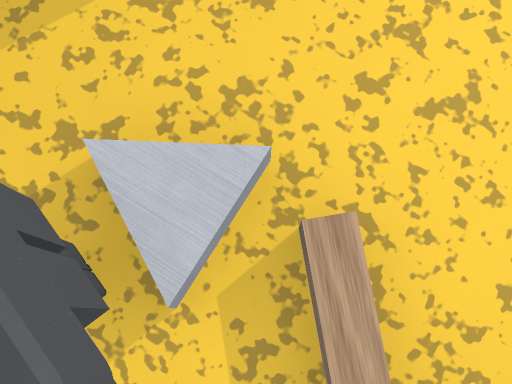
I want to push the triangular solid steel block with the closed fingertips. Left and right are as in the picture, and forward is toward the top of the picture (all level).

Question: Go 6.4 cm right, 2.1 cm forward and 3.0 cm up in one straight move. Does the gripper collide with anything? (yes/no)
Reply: yes
